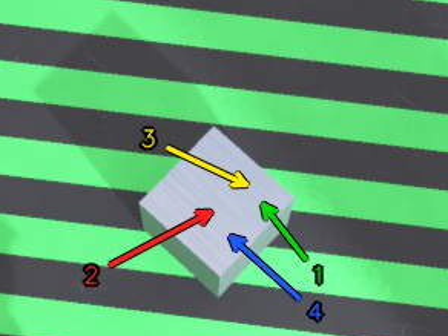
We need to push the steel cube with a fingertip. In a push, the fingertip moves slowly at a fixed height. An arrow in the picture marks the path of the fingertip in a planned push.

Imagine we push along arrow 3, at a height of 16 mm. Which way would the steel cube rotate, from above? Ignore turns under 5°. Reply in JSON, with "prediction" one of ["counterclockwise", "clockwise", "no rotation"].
{"prediction": "clockwise"}
